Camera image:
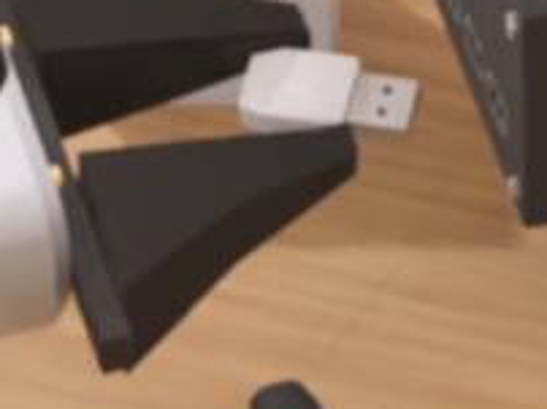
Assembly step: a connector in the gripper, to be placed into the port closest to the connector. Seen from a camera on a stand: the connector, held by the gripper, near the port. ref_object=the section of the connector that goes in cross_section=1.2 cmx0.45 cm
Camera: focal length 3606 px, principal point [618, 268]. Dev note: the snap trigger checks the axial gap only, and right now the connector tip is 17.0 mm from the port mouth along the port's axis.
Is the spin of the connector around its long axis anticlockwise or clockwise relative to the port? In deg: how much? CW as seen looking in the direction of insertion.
Clockwise, 16°
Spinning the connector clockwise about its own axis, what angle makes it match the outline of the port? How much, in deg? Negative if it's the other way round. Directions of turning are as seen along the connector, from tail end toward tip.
-16
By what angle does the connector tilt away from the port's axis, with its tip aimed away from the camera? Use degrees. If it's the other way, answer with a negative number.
-19
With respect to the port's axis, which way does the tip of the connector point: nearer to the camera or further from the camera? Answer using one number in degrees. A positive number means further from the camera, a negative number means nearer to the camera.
-19
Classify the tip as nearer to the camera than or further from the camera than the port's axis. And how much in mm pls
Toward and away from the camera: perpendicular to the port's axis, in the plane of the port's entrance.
Unclear from this view: somewhere between 13.0 mm nearer and 0.0 mm. I'd look again from closer, or from another side.
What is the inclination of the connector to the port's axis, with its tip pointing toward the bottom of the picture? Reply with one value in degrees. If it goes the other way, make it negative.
16
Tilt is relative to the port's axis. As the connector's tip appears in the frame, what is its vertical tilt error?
Tip tilted down
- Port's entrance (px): [496, 103]
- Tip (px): [414, 112]
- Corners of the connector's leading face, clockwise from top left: [420, 80], [421, 94], [408, 143], [407, 129]
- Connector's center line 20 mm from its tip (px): [312, 98]
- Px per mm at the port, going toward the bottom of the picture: 5.2
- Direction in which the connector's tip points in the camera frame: [0.99, 0.13, -0.10]
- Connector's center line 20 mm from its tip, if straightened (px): [311, 127]
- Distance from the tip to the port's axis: 4.9 mm
